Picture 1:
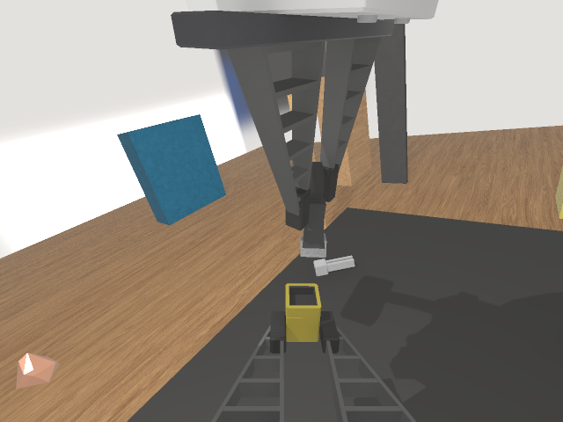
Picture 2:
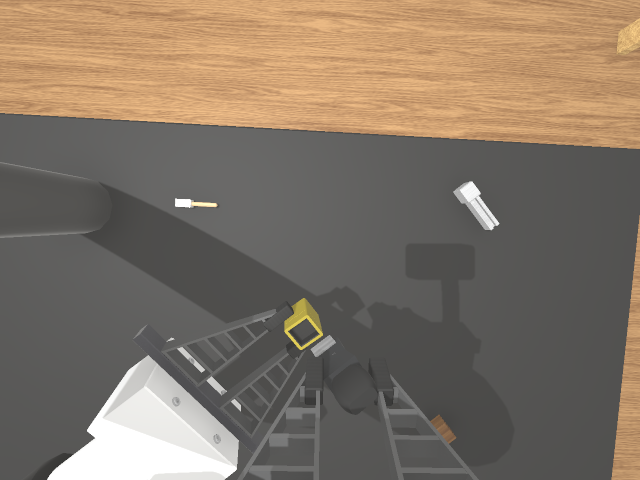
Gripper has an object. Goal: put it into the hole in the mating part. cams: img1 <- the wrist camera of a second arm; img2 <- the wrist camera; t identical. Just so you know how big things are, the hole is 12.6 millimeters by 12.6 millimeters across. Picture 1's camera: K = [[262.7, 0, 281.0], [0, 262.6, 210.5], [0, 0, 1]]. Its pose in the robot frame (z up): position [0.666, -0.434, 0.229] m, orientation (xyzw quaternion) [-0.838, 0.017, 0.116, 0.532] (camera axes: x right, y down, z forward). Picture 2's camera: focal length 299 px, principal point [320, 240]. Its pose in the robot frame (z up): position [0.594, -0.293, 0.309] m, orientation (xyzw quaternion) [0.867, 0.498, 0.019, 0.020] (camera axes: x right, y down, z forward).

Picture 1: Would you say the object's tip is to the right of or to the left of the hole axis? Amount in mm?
Right, 4.1 mm
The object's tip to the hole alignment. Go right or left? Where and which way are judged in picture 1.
Left
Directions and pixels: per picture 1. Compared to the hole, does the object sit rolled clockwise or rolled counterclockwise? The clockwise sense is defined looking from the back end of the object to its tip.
Clockwise
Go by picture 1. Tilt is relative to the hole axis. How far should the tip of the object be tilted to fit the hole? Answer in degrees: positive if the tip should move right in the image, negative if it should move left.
-1.9°
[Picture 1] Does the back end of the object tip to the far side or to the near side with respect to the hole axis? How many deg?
Far side, 13.7°
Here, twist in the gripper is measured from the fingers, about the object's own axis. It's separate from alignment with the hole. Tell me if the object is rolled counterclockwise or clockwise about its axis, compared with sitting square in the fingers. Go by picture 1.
Counterclockwise
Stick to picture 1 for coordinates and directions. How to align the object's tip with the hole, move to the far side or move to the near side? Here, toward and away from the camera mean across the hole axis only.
Near side
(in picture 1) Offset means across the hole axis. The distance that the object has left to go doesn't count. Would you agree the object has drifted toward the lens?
No
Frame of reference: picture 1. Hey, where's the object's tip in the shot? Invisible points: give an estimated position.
[312, 252]
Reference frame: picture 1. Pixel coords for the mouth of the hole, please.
[302, 295]
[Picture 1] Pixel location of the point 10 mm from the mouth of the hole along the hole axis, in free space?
[303, 279]
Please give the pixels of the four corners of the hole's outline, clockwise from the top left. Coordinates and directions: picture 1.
[289, 286], [313, 286], [316, 304], [290, 304]
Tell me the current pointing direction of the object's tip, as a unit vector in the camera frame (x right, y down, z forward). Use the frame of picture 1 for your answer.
[0.00, 0.98, 0.21]
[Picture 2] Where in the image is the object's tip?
[325, 350]
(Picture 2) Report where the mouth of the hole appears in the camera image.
[303, 332]
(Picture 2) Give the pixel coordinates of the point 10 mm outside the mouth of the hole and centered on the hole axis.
[305, 342]
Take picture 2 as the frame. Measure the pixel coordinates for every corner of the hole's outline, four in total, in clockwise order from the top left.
[289, 331], [306, 319], [318, 334], [301, 346]
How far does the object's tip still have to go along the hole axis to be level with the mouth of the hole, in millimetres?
19.9 mm
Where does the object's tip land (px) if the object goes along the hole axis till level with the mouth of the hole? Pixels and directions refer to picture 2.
[320, 330]
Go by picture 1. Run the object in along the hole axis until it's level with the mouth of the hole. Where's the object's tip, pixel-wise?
[311, 283]
